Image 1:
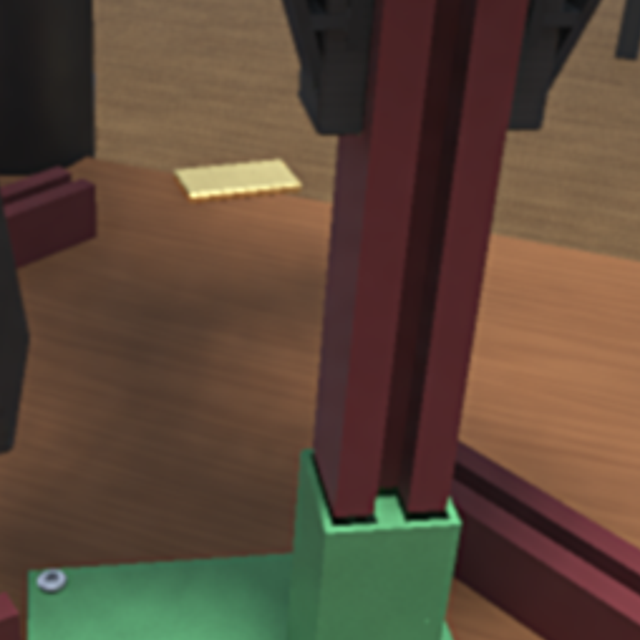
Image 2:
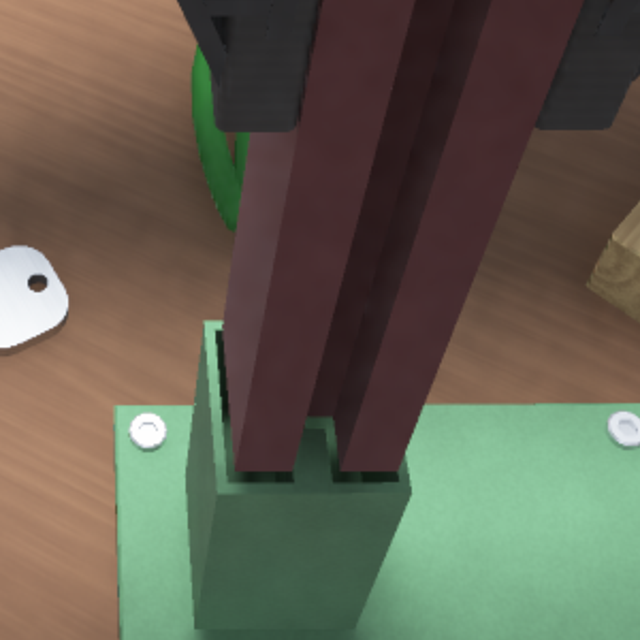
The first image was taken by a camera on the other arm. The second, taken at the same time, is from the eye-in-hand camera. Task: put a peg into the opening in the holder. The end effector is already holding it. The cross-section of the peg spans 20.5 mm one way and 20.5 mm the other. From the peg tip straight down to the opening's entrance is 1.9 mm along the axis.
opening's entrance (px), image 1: (377, 485)
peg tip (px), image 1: (377, 477)
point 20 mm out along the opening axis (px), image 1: (388, 395)
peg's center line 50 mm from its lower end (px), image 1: (406, 233)
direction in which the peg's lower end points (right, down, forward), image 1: [-0.03, 0.85, 0.53]
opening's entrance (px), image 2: (303, 402)
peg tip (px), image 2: (306, 395)
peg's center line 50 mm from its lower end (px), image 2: (363, 171)
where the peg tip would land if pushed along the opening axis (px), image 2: (305, 402)
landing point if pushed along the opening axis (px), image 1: (376, 485)

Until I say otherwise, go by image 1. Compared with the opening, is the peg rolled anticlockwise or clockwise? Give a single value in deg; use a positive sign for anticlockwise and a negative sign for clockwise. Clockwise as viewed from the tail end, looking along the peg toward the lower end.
0.0

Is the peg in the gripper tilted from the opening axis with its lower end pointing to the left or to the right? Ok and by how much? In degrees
0.0°

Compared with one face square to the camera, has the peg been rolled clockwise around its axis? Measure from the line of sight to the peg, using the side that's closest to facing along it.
no
